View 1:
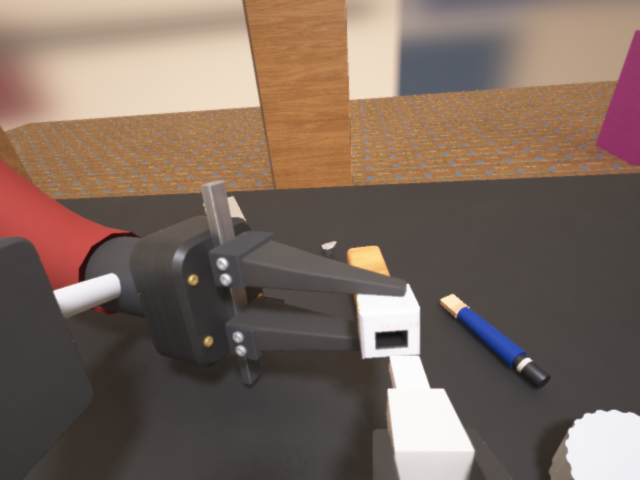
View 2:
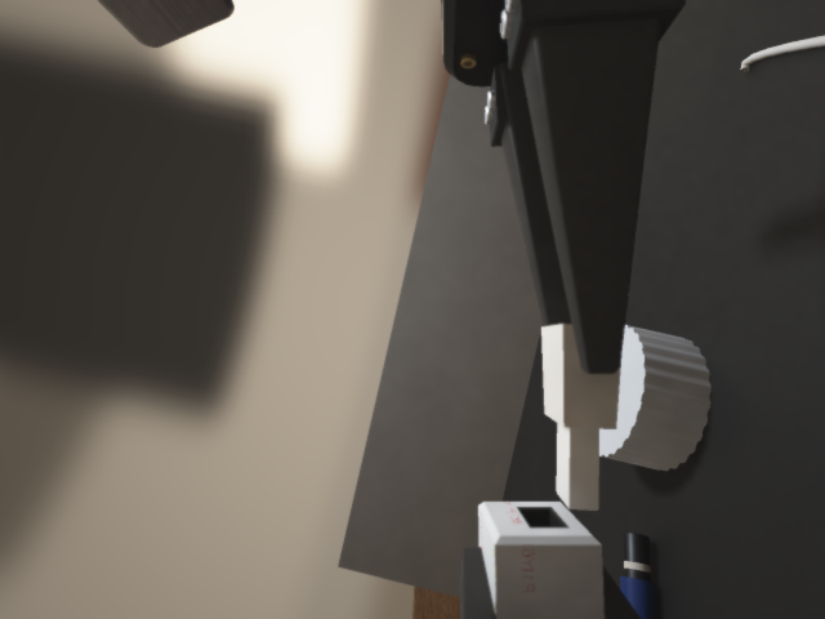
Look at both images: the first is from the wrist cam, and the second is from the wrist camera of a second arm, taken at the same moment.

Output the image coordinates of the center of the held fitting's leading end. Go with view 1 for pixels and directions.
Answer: [403, 362]
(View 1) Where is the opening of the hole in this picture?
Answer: [391, 339]
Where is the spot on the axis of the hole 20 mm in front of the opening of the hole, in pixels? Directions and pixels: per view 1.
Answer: [401, 376]
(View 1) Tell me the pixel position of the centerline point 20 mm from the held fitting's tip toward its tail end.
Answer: [415, 404]
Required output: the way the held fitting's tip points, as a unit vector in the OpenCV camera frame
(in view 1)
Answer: [0.03, -0.38, 0.92]
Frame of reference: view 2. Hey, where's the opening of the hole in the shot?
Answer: [541, 516]
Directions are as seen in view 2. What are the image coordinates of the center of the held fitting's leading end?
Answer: [576, 501]
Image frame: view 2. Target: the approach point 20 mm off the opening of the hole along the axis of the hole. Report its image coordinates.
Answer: [539, 427]
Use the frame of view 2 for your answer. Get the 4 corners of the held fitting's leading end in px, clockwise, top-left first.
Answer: [557, 493], [582, 495], [597, 510], [569, 509]
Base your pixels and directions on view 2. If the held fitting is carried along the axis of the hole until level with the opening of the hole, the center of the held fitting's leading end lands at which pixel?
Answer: [576, 510]
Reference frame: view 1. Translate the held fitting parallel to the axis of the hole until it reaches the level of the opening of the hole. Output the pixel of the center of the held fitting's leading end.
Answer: [402, 359]
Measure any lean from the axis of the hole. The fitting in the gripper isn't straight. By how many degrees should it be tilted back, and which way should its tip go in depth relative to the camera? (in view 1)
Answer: 2°, tip away from the camera
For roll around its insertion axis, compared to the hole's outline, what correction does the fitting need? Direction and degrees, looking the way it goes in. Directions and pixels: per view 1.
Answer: Counterclockwise 4°
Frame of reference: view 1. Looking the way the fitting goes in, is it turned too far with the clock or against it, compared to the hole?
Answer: With it
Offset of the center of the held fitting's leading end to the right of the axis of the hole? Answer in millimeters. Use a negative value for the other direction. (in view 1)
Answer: 2.0
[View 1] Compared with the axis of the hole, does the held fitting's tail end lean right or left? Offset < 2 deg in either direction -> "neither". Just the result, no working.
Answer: neither
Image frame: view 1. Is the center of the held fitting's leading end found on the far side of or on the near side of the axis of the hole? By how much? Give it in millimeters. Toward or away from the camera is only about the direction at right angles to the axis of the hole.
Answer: 10.2 mm to the far side
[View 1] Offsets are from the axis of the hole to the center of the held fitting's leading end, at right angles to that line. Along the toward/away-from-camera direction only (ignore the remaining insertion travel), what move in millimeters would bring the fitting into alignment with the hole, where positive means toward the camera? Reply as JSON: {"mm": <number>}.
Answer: {"mm": 10.2}
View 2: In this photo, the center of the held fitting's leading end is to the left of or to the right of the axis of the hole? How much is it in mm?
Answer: 7.9 mm right
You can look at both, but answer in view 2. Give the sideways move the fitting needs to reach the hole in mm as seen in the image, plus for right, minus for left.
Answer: -7.9 mm
